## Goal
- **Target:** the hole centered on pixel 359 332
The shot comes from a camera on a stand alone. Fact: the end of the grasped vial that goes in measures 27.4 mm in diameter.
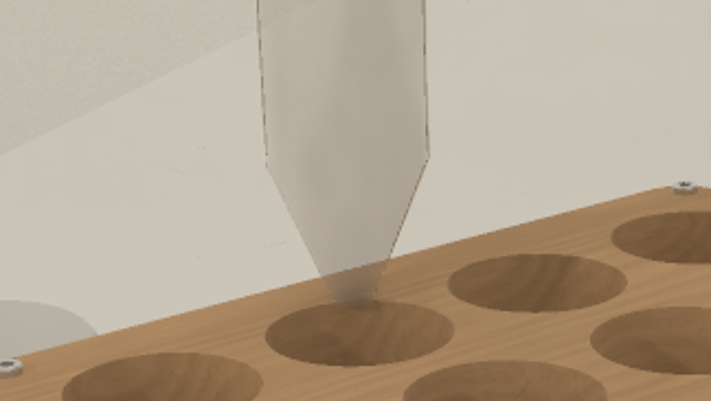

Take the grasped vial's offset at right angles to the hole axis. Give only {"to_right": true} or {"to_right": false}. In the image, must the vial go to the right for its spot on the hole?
{"to_right": true}

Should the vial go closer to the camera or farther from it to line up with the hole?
Closer

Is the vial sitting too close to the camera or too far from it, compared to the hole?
Too far

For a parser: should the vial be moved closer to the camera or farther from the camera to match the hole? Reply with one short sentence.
It should be moved closer to the camera.
